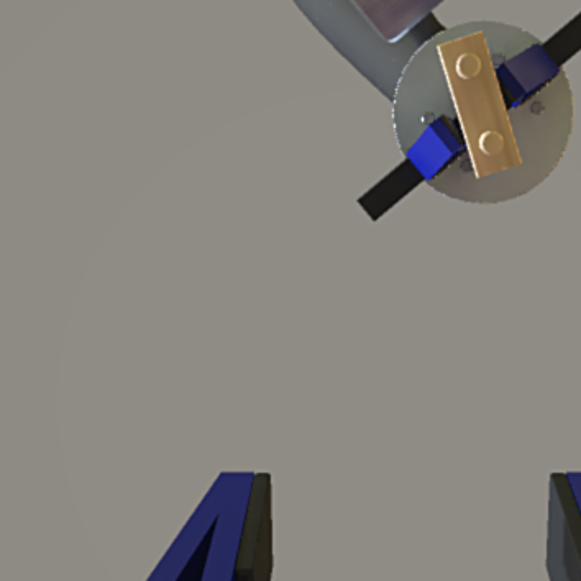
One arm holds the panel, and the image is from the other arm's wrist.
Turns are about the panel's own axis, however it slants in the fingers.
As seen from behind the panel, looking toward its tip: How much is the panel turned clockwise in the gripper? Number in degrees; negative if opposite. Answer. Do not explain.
-22

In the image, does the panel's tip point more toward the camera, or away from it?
toward

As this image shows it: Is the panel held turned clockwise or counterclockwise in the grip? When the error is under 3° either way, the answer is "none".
clockwise

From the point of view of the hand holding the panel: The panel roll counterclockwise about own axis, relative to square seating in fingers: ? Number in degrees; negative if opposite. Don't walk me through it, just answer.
22

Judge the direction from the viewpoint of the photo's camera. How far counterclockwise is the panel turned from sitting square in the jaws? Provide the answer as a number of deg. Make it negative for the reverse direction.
-22
